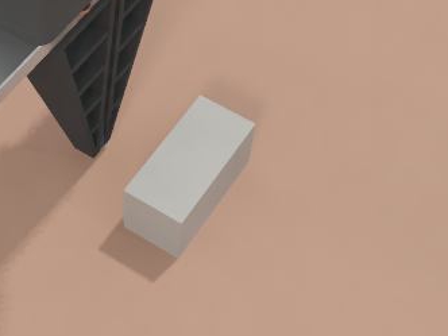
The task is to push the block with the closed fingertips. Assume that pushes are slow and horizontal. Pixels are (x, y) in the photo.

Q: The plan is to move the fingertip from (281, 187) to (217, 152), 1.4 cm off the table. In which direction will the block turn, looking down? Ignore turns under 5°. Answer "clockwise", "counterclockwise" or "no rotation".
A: counterclockwise
